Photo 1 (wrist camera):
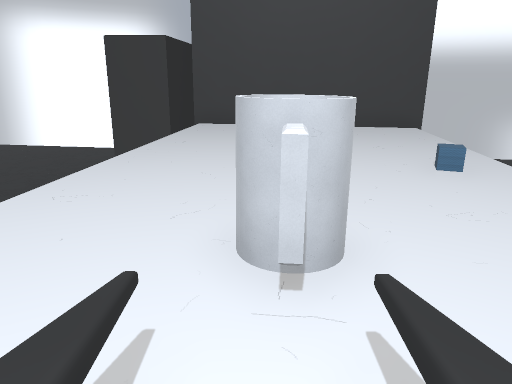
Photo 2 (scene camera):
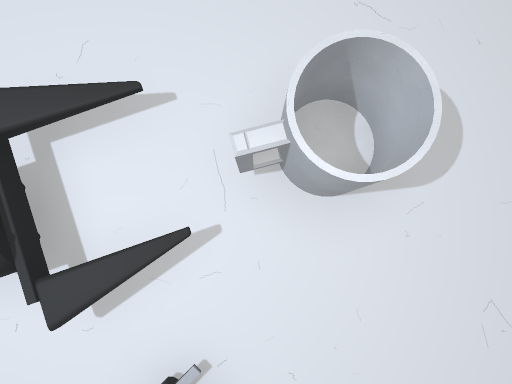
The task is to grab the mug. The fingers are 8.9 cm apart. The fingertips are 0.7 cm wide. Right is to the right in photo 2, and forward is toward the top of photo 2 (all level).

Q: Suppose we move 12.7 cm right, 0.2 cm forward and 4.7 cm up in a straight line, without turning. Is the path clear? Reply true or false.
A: false
